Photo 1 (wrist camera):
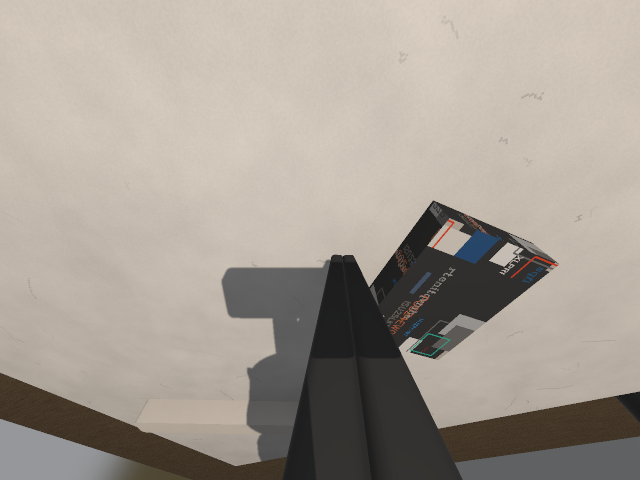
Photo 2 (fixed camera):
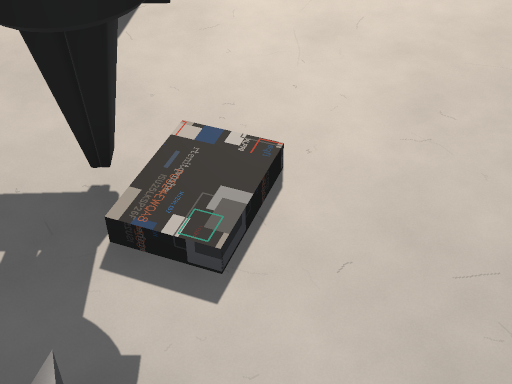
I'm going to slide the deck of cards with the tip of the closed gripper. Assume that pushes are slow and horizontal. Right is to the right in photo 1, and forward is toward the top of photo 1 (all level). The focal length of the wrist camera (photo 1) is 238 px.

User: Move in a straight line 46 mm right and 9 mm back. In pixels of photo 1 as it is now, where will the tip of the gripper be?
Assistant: [435, 281]

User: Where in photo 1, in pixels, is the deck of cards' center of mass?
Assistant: [436, 293]

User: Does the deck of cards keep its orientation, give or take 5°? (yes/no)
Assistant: no

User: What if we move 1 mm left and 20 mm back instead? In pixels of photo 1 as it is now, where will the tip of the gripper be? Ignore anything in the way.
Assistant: [338, 295]

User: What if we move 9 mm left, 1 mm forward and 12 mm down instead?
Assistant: [322, 250]

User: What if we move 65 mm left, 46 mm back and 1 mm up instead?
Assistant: [224, 327]

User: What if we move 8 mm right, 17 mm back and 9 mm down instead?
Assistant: [353, 279]
